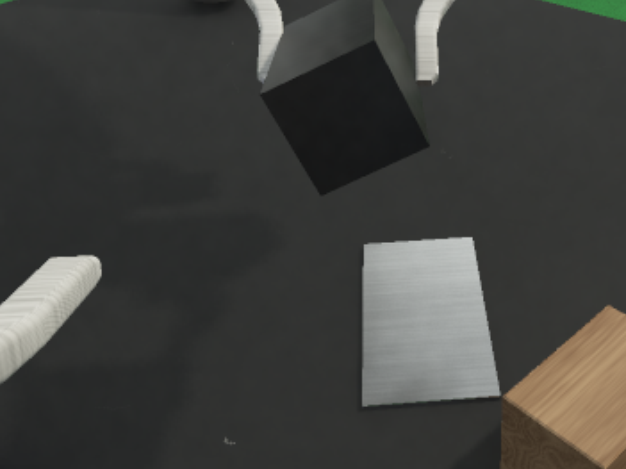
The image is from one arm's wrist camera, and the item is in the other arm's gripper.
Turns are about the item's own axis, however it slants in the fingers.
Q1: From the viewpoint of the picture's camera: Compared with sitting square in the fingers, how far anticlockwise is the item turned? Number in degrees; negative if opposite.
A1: 27
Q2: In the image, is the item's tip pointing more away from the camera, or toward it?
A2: Toward
